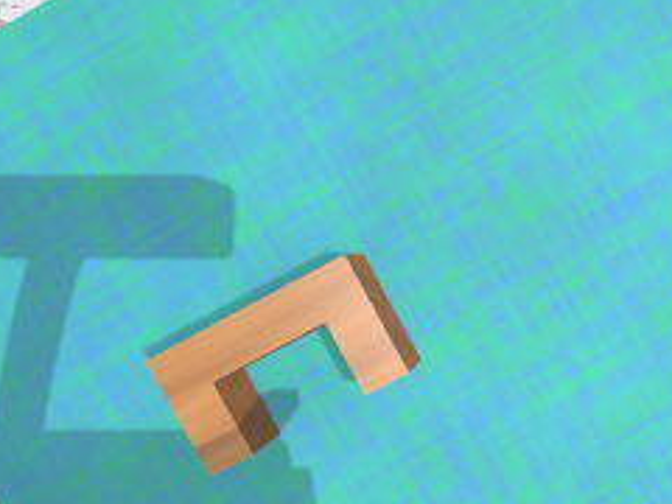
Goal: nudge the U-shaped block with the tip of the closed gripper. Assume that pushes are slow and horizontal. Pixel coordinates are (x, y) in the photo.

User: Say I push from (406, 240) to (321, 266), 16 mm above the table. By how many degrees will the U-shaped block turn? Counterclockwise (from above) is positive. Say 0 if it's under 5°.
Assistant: 12
